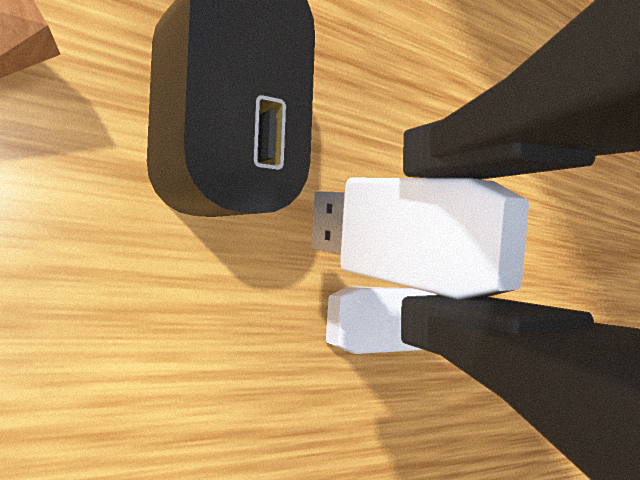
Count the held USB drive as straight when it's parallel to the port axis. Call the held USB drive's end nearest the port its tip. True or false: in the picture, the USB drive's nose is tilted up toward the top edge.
True
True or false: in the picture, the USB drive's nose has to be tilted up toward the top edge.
False
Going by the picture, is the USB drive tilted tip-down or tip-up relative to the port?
tip-up
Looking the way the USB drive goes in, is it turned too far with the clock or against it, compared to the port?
Against it
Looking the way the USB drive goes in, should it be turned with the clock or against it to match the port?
With it
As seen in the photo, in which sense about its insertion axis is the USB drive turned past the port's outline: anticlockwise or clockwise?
anticlockwise
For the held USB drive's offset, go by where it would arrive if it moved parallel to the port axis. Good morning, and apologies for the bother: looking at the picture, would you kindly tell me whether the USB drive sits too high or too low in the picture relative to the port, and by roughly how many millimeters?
Too low, by 19.2 mm
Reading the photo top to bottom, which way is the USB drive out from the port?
Toward the bottom
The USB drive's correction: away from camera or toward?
Toward the camera.
